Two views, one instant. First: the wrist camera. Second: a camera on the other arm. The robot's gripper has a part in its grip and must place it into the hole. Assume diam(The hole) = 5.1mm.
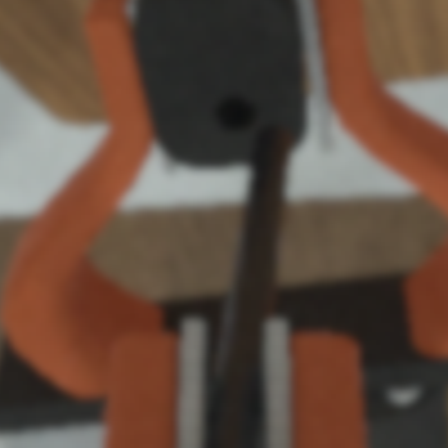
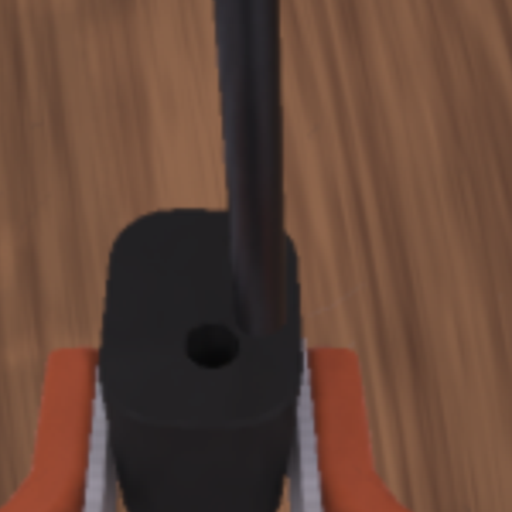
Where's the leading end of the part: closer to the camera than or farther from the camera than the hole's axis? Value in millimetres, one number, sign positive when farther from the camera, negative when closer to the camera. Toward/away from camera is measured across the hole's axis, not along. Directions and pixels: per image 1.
+0.1
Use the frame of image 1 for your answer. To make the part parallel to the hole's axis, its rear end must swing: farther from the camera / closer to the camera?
Farther
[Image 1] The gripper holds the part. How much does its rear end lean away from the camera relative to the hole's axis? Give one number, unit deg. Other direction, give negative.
-8
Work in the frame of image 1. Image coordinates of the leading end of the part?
(273, 140)
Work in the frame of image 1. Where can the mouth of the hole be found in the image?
(236, 114)
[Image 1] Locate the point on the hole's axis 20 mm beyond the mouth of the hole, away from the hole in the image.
(236, 224)
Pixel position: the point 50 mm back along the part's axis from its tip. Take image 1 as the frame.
(231, 438)
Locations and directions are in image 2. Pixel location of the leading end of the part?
(260, 317)
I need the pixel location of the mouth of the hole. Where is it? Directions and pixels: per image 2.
(212, 344)
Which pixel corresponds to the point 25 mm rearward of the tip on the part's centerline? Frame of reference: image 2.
(249, 71)
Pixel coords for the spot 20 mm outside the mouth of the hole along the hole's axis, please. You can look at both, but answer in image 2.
(213, 197)
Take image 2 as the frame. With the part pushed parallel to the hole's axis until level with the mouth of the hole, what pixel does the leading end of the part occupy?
(257, 350)
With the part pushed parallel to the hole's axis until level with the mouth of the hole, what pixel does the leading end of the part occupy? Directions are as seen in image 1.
(272, 114)
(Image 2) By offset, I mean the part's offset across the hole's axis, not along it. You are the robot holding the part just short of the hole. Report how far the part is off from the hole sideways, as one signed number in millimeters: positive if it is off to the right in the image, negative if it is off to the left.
+4.3 mm
